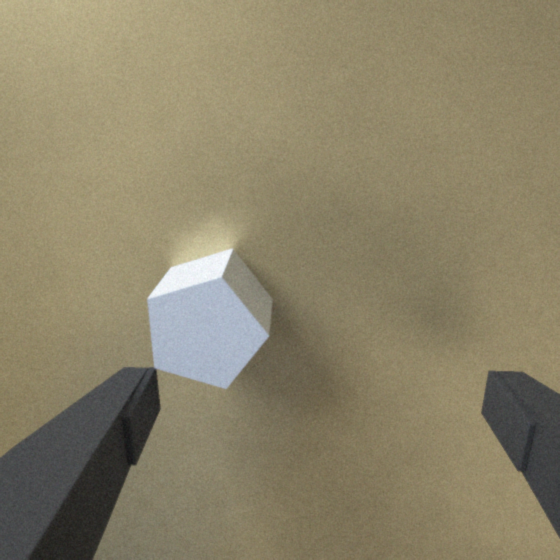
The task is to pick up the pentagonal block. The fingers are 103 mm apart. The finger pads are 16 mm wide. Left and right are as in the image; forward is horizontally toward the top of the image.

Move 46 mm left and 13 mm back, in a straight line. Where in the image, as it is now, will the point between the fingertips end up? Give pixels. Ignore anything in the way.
(179, 421)

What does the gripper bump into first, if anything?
Nothing

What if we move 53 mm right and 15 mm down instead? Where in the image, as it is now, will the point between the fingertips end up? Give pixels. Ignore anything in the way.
(472, 367)

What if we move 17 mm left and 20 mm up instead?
(264, 429)

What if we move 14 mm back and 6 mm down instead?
(318, 415)
